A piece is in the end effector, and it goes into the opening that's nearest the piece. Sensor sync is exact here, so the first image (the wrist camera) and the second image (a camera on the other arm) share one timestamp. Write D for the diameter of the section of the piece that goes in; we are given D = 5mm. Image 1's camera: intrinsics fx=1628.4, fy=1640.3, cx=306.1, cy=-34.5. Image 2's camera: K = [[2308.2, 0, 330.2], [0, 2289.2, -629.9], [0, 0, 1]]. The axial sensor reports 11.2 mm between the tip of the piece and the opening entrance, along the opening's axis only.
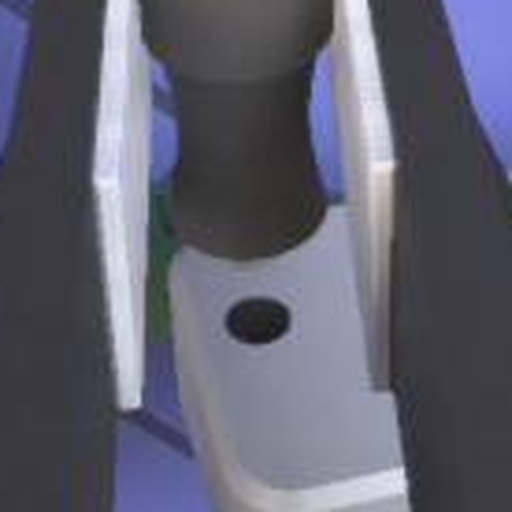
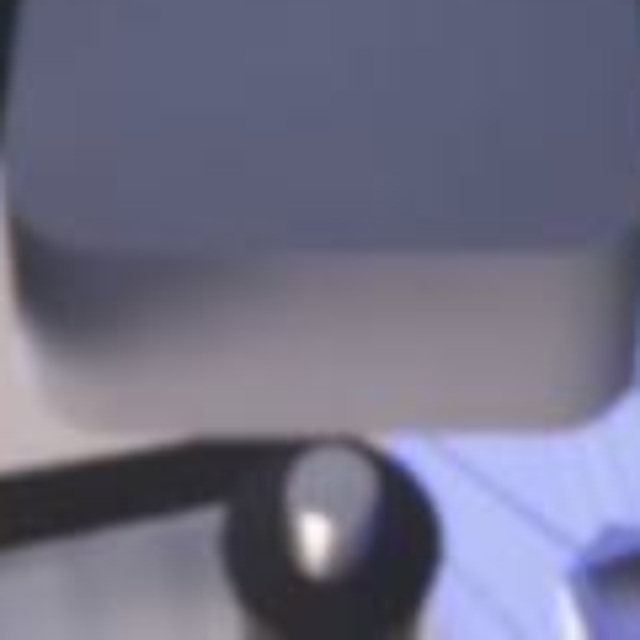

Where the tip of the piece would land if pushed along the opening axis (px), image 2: (333, 361)
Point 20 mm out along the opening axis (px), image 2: (384, 559)
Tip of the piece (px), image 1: (250, 251)
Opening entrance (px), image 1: (258, 320)
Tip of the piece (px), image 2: (333, 484)
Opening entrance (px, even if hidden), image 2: (388, 344)
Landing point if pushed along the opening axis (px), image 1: (255, 347)

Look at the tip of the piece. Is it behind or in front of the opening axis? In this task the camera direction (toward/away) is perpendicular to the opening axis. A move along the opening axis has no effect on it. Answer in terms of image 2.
In front

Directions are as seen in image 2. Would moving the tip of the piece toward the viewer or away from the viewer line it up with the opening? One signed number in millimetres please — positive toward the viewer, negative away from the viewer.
-1.1
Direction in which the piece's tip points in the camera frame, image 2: [0.01, -0.86, -0.50]
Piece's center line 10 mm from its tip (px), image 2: (332, 587)
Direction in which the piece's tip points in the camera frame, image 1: [0.02, 0.84, 0.55]

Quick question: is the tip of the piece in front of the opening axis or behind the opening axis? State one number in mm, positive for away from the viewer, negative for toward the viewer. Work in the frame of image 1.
-3.2
